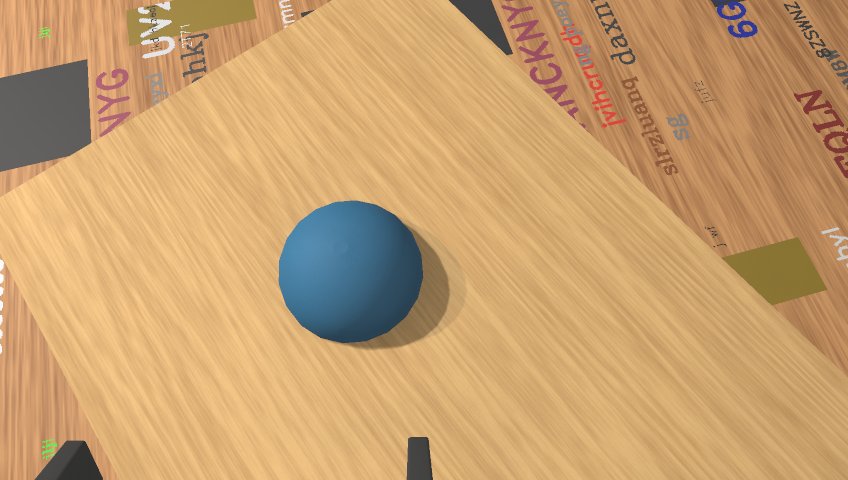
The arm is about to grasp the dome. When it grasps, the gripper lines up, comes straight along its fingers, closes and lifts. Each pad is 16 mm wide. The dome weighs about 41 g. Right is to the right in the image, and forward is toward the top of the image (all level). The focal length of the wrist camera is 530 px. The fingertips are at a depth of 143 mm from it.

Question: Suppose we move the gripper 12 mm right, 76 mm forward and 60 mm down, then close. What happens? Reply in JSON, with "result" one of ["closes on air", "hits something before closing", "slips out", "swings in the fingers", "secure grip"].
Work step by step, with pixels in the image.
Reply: Open fingertips: (246, 262) and (445, 259)
Their height above the table: 14 mm
Way in: clear.
The fingers overlap it by 23 mm from their tips.
Width at the pads: 60 mm
Once gripped, the pads press on it about 15° from head-on.
Weight: about 41 g
Center of mass: (348, 263)
The pads can hold that.
Answer: {"result": "secure grip"}
